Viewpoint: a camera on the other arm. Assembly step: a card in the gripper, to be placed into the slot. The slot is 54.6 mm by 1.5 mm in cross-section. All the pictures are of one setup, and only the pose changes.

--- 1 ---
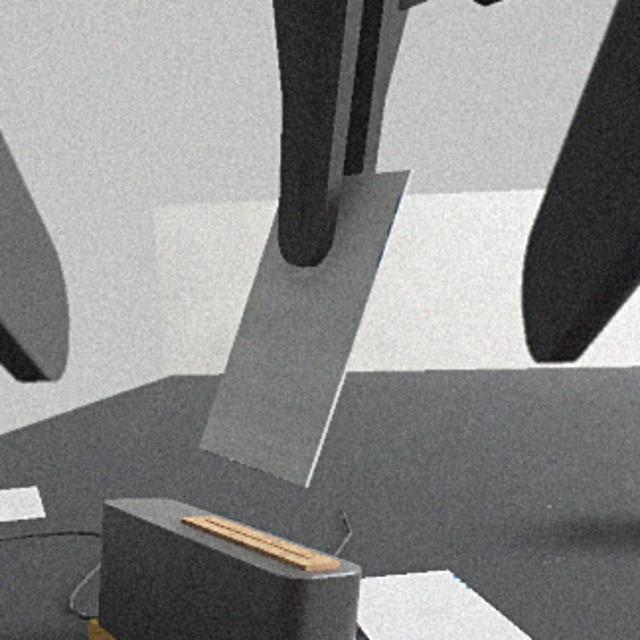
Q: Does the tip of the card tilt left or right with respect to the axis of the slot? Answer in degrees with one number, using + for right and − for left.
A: -14
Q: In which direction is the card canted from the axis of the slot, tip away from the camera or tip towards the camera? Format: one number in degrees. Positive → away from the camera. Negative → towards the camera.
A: -6
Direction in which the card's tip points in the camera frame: [-0.32, 0.95, 0.05]

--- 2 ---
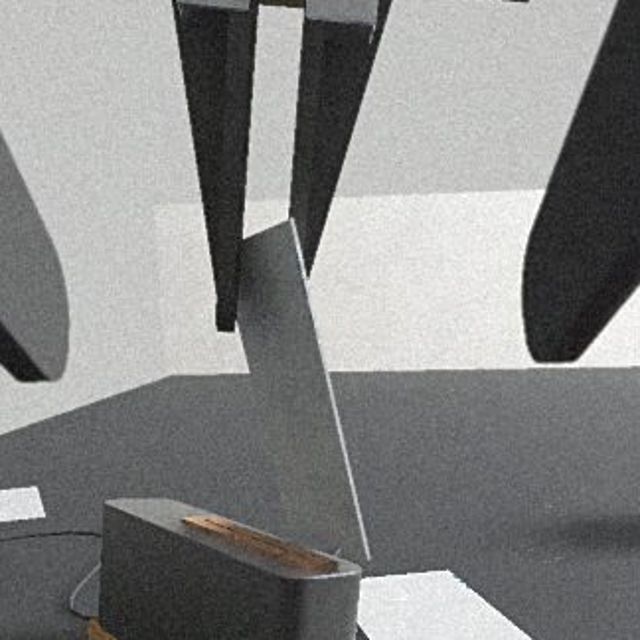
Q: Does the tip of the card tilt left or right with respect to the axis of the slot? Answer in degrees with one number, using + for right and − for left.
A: 18
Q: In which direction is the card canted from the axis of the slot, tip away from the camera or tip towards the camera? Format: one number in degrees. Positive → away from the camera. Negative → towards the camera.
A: 6
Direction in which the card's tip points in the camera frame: [0.23, 0.94, 0.27]

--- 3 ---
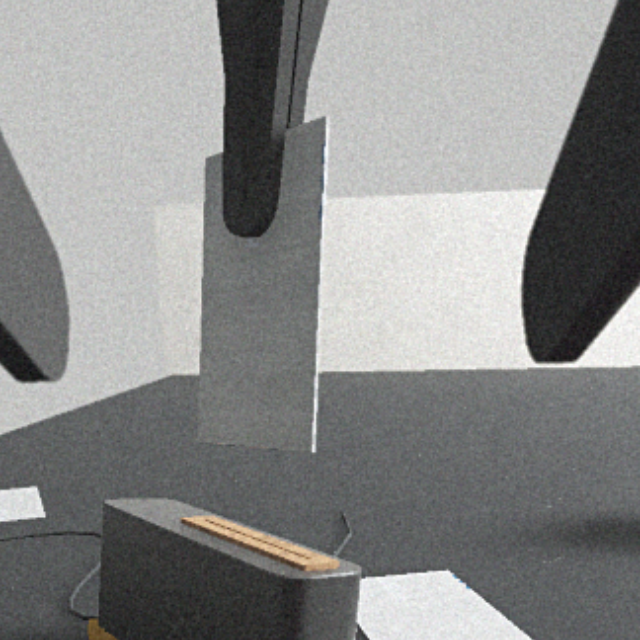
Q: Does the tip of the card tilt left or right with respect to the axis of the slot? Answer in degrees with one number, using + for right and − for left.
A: 2
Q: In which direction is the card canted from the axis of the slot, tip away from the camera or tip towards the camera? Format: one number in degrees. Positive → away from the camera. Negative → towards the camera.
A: -3
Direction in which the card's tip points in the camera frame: [-0.04, 0.99, 0.12]

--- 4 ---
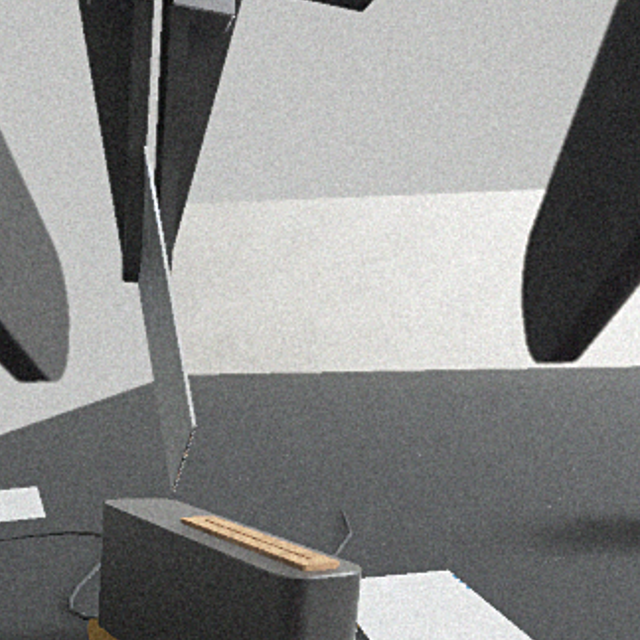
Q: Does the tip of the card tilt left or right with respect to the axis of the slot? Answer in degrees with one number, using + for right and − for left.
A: 13
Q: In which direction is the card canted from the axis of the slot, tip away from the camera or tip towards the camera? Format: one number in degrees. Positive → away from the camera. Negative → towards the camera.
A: -26
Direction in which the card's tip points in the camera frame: [0.19, 0.95, -0.24]

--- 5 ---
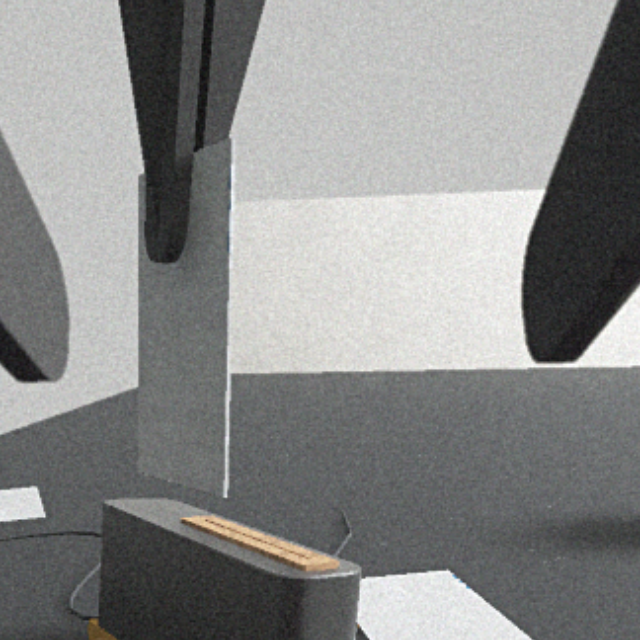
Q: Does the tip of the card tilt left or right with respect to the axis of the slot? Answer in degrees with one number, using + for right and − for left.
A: 3
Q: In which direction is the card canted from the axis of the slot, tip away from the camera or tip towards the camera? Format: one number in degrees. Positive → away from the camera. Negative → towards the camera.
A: 0
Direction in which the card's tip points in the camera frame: [-0.04, 0.98, 0.18]

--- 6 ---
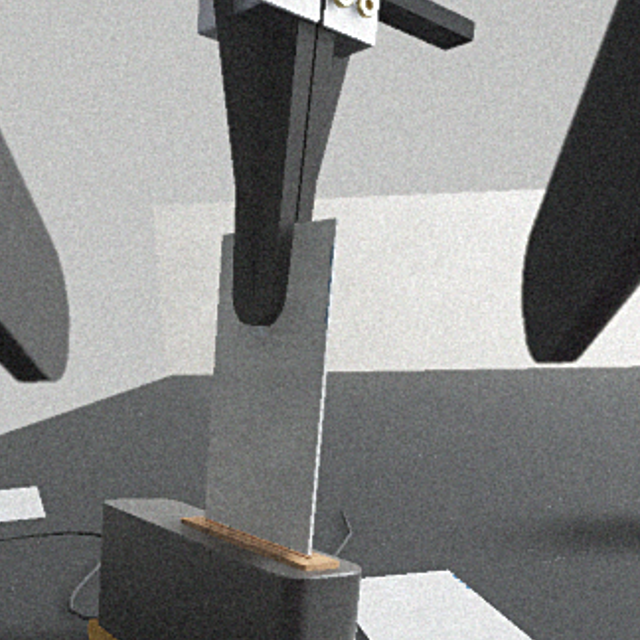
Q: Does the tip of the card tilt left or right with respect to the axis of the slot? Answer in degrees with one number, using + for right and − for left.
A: 0
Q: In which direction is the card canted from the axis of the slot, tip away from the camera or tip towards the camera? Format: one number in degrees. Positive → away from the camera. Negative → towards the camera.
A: 0
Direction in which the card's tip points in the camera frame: [-0.08, 0.98, 0.17]

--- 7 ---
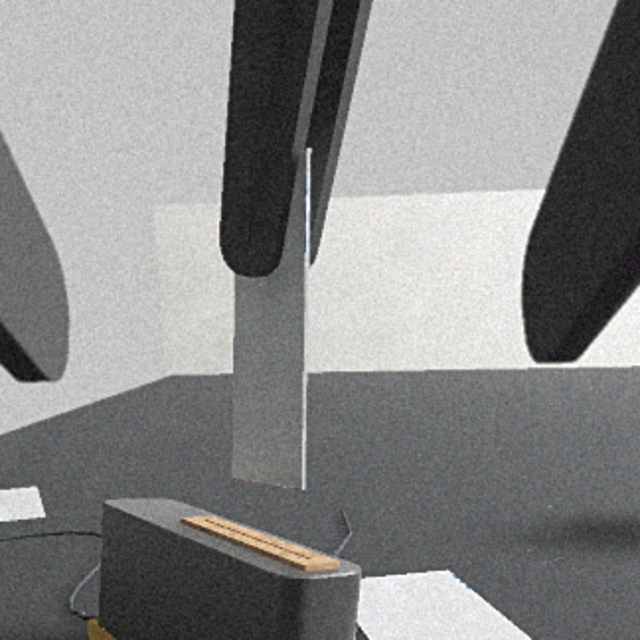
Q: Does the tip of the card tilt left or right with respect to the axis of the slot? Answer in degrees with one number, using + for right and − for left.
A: 4
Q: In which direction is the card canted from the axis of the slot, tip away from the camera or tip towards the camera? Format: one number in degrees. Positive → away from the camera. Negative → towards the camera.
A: -5
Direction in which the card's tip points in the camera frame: [-0.02, 1.00, 0.10]

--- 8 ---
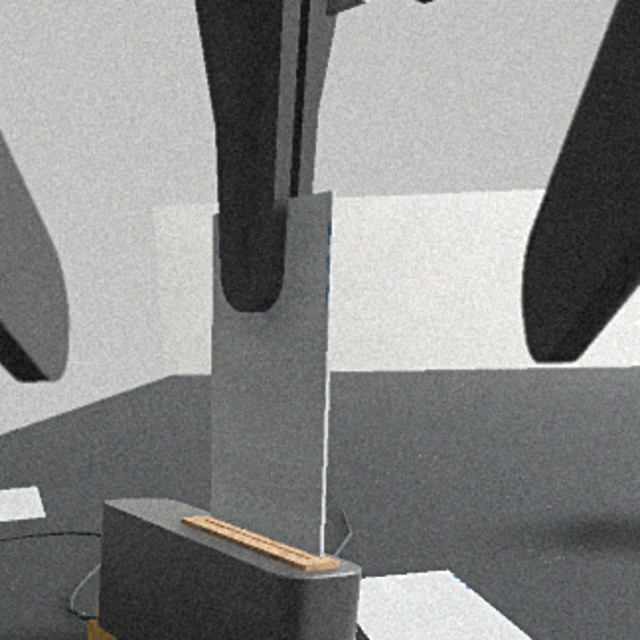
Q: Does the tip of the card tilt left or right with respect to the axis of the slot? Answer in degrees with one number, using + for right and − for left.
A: 3
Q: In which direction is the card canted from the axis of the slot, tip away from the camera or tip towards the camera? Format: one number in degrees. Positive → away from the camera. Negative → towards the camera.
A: 2
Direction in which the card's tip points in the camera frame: [-0.03, 0.98, 0.21]
